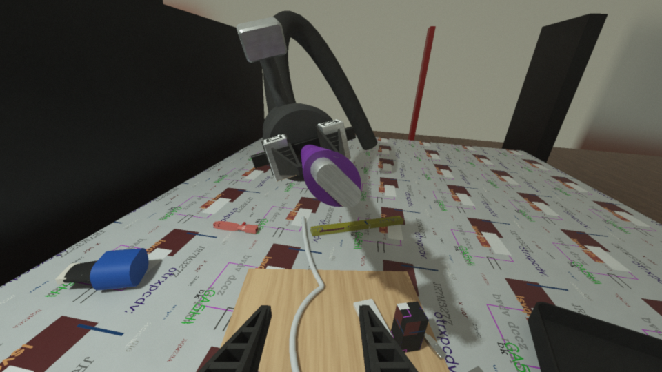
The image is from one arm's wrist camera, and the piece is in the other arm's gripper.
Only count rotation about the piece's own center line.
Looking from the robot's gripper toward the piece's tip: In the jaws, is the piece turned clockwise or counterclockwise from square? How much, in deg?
30.1° clockwise
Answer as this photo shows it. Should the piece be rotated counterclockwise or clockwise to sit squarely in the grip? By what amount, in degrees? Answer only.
30.1° clockwise
